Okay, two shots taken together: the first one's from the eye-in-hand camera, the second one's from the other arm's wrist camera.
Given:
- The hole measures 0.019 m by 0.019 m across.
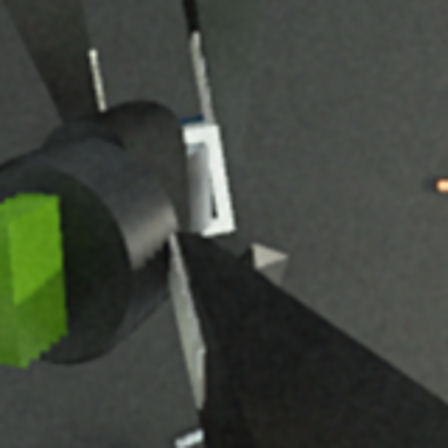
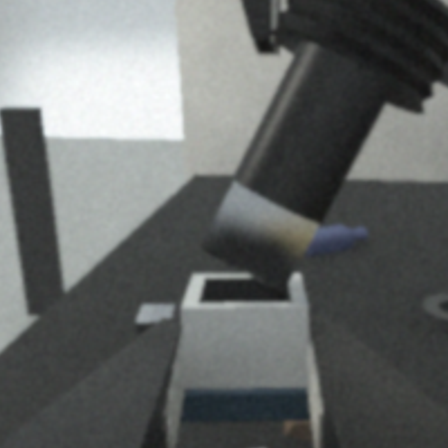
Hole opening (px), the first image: [172, 187]
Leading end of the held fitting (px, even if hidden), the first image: [172, 182]
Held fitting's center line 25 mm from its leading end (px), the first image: [129, 209]
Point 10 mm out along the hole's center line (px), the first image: [177, 193]
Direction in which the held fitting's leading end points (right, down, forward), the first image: [0.43, -0.19, 0.89]
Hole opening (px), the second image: [245, 289]
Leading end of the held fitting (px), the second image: [246, 264]
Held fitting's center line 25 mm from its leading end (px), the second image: [301, 158]
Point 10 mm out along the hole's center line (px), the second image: [245, 244]
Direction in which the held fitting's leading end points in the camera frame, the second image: [-0.45, 0.88, 0.14]
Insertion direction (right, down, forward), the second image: [0.01, 0.98, 0.20]
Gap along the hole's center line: 6.1 mm
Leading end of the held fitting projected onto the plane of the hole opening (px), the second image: [247, 292]
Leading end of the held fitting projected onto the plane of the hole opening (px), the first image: [170, 179]

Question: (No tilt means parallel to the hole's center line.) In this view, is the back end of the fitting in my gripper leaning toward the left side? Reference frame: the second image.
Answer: No

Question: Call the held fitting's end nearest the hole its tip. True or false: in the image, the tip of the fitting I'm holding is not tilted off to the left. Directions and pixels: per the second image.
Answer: False

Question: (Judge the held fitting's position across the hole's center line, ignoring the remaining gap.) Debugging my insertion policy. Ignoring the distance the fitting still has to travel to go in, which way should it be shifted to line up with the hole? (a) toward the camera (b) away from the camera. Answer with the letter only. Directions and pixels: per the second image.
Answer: b

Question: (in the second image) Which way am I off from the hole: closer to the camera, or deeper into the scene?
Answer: Closer to the camera.

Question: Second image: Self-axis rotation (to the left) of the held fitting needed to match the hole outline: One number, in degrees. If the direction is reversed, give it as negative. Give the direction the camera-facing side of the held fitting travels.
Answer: -8

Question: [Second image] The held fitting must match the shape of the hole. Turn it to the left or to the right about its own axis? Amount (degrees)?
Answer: Right, 8 degrees

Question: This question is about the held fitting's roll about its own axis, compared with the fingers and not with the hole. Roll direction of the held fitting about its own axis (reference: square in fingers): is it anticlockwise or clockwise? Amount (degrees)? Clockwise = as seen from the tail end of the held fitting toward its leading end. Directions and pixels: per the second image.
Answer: Anticlockwise, 1 degree

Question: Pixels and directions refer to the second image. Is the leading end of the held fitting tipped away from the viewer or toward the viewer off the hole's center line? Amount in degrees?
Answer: Toward, 1 degree

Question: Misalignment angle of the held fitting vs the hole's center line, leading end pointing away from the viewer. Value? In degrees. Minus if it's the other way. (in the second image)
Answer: -1

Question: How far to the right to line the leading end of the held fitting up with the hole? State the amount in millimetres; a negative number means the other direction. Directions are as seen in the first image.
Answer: 0.7

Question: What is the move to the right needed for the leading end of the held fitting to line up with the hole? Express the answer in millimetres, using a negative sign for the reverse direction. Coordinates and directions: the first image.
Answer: 0.7

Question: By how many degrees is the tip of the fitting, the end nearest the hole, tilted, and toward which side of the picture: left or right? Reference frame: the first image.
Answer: 27° to the right

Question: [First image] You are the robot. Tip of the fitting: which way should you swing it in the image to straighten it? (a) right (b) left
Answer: b
